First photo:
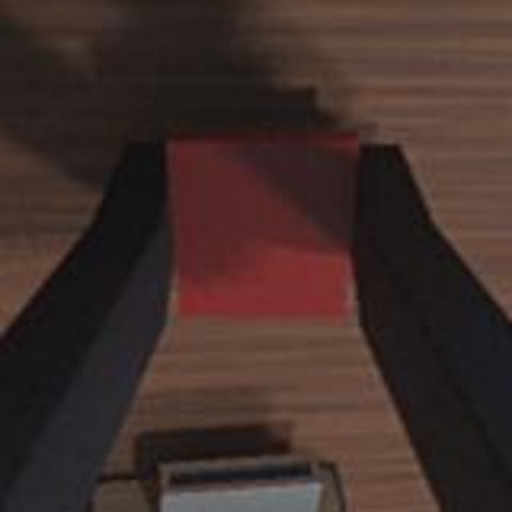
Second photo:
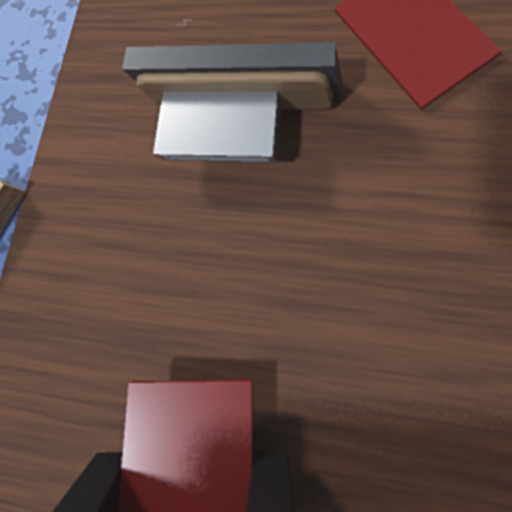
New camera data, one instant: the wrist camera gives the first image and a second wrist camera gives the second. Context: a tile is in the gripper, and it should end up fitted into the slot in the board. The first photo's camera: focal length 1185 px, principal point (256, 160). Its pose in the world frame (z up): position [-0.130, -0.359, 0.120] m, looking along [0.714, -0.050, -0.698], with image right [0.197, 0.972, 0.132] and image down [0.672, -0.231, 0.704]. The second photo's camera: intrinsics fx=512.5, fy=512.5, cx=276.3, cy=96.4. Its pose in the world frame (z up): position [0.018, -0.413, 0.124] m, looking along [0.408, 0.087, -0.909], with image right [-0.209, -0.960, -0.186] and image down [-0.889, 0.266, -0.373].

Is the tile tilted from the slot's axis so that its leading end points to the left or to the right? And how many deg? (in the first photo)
Right, 5.0 degrees

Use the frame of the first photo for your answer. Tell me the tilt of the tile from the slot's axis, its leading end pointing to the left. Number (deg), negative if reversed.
-5.0

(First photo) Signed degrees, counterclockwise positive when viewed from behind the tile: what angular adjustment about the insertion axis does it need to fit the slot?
+7.8

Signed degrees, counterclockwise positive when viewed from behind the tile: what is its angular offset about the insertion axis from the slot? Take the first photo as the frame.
-7.8

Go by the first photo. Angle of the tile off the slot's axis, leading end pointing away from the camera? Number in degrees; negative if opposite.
1.2

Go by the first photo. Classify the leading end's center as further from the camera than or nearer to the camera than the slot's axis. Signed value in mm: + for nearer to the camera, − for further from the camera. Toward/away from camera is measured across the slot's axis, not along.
0
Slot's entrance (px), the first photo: (241, 473)
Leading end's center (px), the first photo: (262, 312)
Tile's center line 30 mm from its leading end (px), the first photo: (262, 173)
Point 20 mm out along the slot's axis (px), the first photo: (250, 410)
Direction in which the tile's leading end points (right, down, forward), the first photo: [0.00, 0.71, 0.71]
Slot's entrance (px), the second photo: (215, 158)
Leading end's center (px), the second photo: (191, 380)
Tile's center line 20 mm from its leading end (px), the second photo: (186, 501)
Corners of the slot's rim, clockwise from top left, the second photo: (161, 155), (267, 157), (269, 161), (166, 159)
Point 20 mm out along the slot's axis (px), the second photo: (204, 246)
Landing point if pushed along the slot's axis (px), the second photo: (217, 158)
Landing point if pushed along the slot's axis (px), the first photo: (239, 472)
